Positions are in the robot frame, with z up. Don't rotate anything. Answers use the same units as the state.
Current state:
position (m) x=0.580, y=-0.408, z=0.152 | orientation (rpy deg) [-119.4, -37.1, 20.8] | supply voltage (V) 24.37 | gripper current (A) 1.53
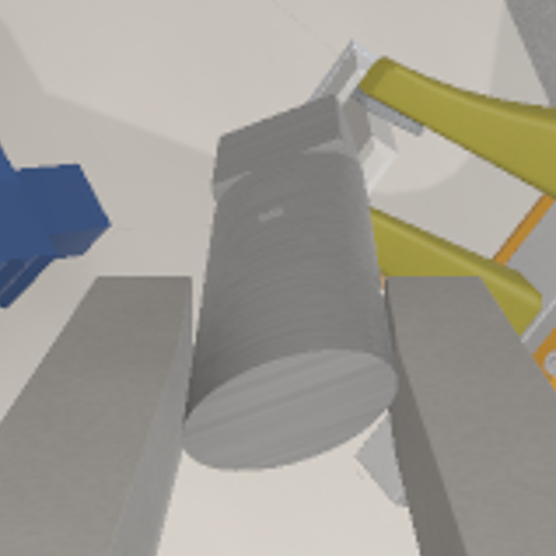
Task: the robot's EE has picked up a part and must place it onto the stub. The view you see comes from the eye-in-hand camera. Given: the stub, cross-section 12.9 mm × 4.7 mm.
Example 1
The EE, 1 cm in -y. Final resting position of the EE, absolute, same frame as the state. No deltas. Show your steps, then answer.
Now at x=0.580, y=-0.408, z=0.152
Move by x=0.000, y=-0.010, z=0.000
x: 0.580 + 0.000 = 0.580
y: -0.408 - 0.010 = -0.418
z: 0.152 + 0.000 = 0.152
=> x=0.580, y=-0.418, z=0.152
